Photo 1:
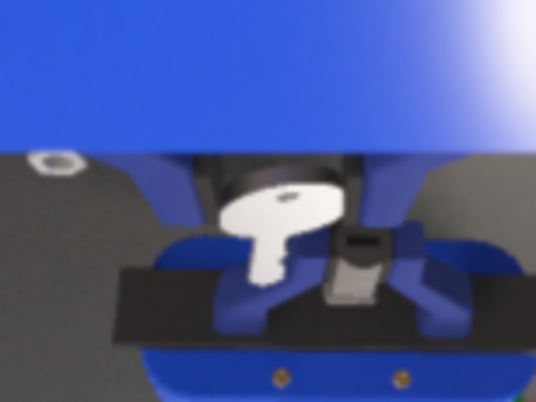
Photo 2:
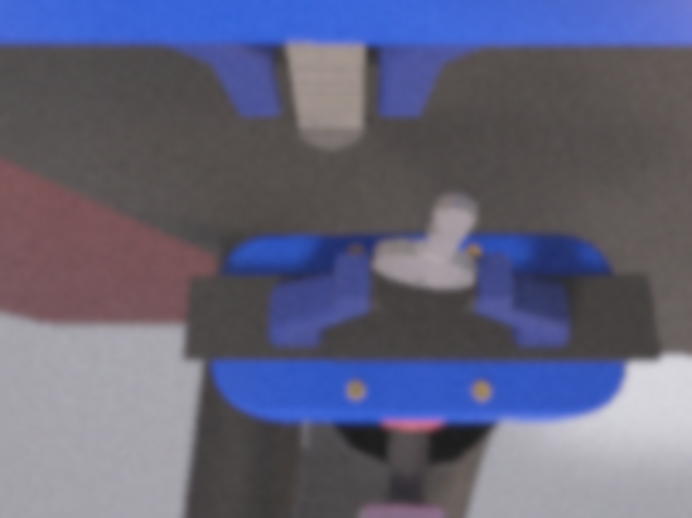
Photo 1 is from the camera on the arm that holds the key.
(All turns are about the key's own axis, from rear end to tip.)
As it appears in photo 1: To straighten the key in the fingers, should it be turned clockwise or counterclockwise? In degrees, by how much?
10° clockwise
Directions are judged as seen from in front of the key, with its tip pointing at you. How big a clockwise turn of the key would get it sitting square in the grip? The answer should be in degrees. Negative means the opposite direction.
-10
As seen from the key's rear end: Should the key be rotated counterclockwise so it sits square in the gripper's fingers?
No
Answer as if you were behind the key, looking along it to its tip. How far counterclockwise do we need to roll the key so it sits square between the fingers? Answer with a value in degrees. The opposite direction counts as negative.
-10
